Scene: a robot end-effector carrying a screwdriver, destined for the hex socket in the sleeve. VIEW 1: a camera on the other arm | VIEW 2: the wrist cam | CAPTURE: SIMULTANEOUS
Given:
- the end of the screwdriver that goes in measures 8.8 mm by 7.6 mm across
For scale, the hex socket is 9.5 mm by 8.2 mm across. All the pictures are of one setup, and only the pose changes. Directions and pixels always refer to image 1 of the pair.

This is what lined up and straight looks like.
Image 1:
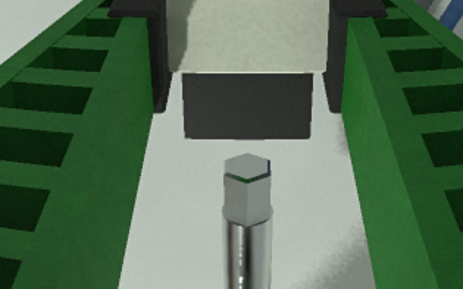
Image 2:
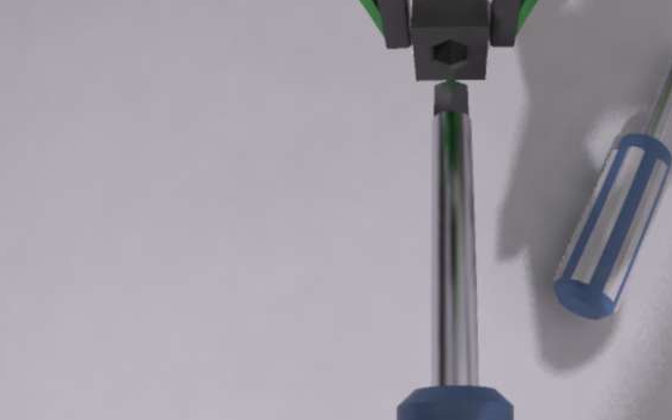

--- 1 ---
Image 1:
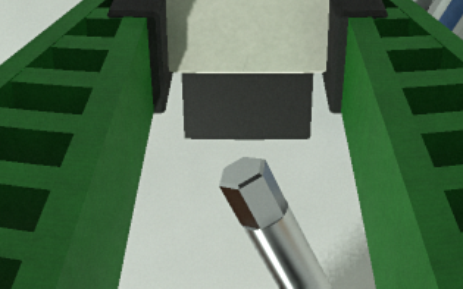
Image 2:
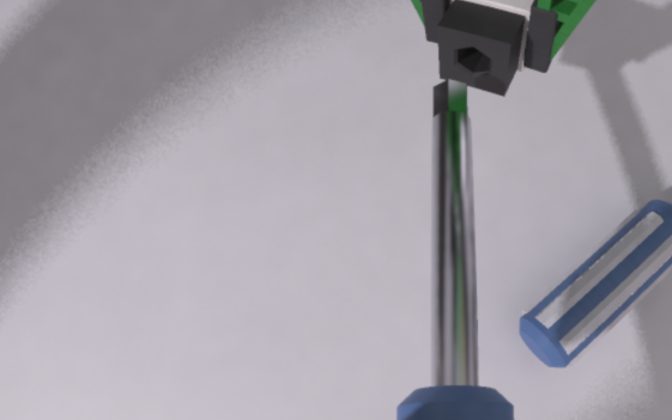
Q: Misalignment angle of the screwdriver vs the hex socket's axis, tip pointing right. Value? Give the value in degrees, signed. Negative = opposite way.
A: -22
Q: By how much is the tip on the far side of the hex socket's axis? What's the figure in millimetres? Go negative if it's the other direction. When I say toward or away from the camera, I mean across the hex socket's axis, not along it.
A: -1.4
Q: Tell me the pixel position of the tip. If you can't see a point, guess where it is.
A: [241, 170]
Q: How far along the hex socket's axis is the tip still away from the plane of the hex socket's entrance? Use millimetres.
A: 11.8 mm

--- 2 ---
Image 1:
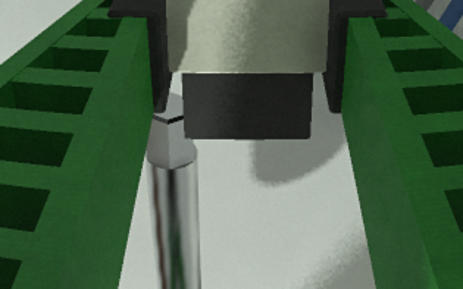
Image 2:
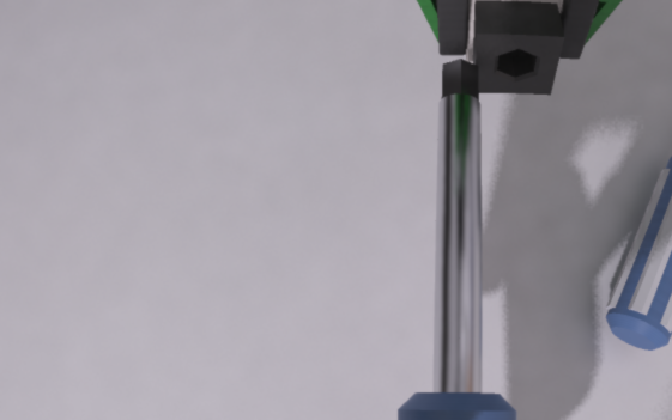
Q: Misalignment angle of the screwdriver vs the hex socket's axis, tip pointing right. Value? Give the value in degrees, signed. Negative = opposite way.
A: +1
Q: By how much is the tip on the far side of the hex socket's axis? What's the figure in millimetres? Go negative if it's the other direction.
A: +1.5
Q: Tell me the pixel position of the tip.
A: [168, 105]
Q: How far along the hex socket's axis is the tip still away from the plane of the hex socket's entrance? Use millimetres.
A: 0.5 mm

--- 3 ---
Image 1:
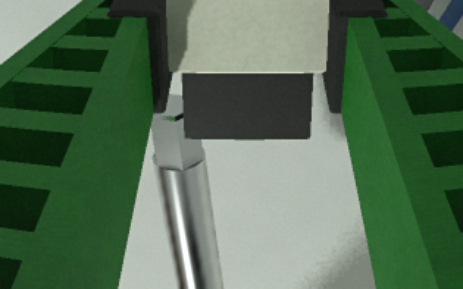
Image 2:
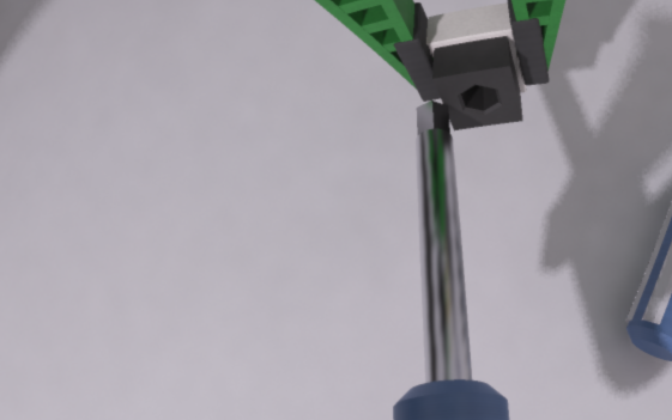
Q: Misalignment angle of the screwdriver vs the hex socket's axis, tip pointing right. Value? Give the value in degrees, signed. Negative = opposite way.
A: -4
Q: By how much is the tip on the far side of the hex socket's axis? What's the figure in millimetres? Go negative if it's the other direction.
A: +1.5
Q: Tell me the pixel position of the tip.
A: [171, 104]
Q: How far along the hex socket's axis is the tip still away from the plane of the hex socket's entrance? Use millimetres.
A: 0.4 mm

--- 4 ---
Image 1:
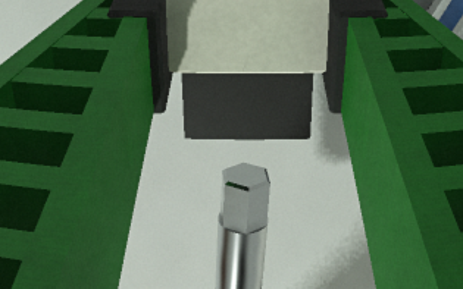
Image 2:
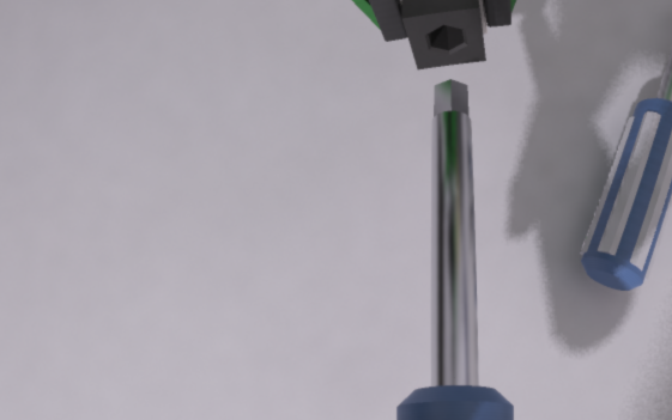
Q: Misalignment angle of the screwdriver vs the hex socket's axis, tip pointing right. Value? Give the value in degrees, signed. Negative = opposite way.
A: +3
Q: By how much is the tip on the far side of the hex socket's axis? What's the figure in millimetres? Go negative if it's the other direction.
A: +1.8
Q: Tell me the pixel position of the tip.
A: [246, 174]
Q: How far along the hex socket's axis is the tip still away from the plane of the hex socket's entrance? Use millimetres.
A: 15.0 mm
